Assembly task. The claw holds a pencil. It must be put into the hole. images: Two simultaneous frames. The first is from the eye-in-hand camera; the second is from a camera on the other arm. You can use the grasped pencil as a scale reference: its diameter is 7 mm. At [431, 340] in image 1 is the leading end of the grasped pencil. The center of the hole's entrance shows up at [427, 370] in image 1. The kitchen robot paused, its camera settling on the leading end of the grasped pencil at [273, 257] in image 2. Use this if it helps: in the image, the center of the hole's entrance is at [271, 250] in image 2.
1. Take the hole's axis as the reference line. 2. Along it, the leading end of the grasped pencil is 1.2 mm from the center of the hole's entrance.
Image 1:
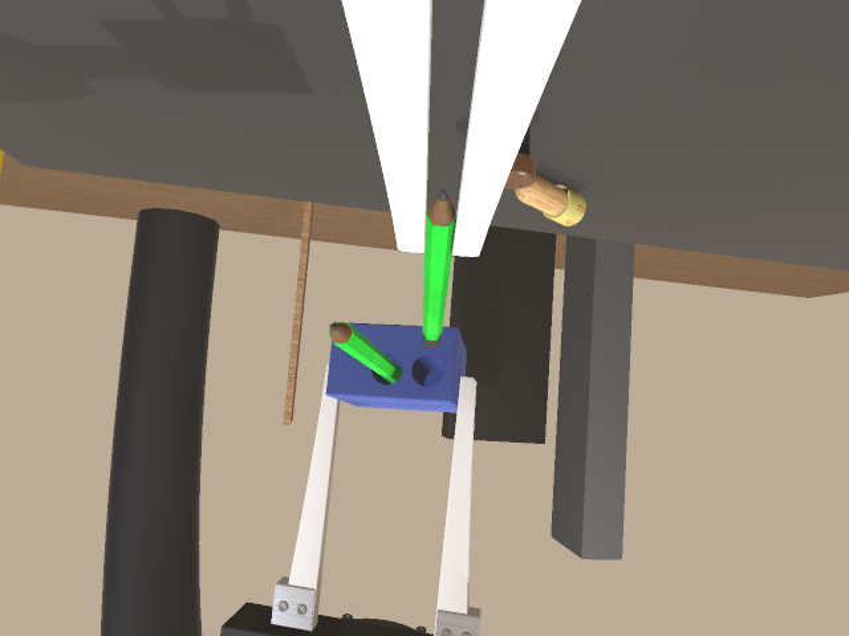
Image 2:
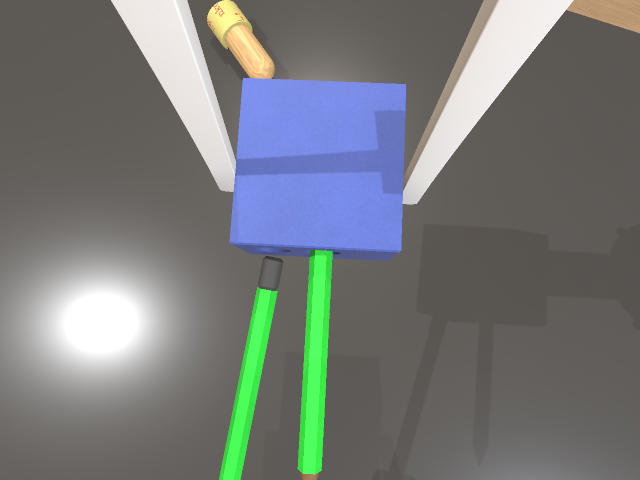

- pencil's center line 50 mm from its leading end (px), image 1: [435, 294]
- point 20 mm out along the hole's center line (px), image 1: [419, 362]
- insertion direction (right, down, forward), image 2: [0.05, -0.99, 0.13]
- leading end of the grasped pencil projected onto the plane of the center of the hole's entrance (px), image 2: [274, 253]
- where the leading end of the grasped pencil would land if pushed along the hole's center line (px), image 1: [432, 341]
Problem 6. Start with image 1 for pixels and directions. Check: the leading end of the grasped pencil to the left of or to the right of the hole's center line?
right
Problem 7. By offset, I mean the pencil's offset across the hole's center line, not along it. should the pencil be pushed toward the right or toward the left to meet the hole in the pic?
toward the left
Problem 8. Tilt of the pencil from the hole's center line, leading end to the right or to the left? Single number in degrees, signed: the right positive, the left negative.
-8
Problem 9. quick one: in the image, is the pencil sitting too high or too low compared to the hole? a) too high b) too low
a
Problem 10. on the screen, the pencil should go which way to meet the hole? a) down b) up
a
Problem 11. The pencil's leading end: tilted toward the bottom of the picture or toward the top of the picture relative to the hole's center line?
down
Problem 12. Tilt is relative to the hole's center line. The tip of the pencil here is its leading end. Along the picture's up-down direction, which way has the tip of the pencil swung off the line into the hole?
Downward
